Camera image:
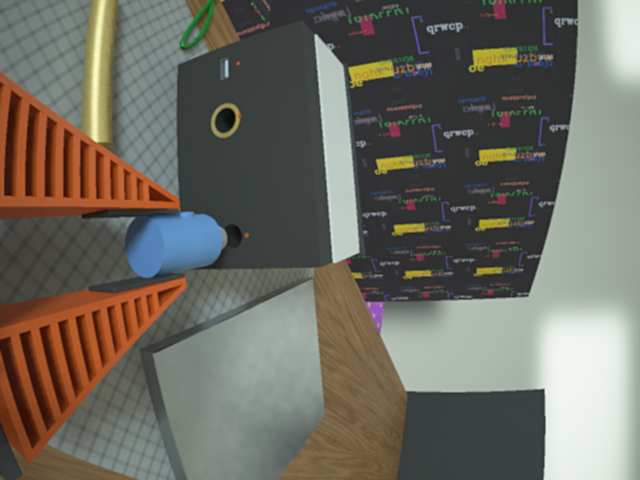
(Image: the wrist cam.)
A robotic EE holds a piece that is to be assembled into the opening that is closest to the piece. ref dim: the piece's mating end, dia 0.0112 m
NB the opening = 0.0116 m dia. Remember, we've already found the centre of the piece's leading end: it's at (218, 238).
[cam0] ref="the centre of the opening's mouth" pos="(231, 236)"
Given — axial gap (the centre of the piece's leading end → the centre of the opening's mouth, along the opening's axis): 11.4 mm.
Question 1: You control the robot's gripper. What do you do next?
It's lined up and straight, so guide it straight in.
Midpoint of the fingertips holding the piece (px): (167, 244)
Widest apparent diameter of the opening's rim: 24 px
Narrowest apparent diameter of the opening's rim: 19 px
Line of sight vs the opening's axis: 35°
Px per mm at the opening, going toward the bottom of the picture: 2.0
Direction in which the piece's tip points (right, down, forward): [0.35, -0.07, 0.93]
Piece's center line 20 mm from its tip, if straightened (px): (189, 241)
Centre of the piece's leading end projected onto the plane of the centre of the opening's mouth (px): (231, 236)
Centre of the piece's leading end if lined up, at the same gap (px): (218, 238)
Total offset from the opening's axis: 0.1 mm
